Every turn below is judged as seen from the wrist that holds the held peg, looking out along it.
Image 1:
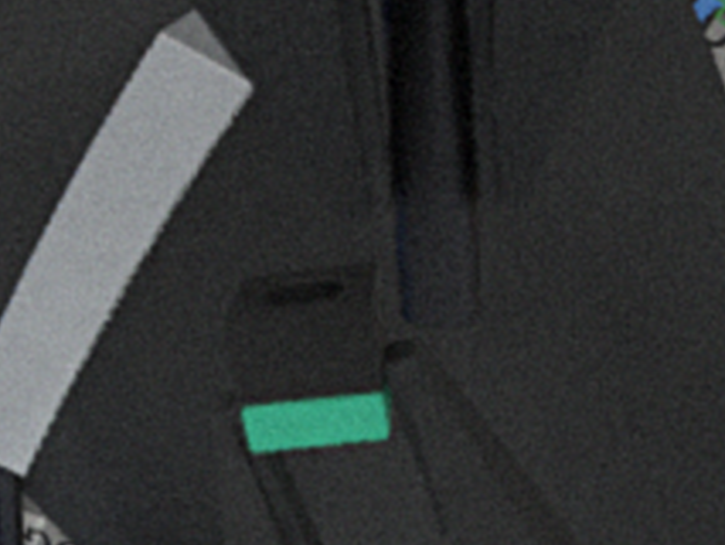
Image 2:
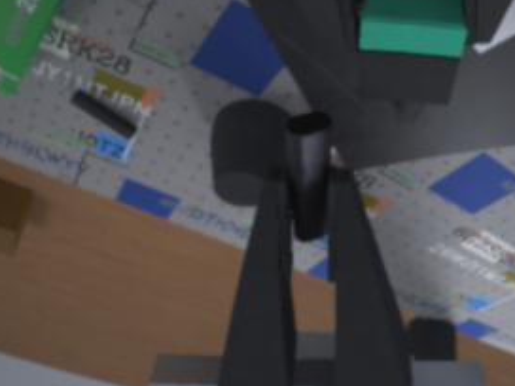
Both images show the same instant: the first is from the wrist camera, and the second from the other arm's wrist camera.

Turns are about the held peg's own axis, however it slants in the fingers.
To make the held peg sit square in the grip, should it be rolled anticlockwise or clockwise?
anticlockwise

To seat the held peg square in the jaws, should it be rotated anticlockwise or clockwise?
anticlockwise
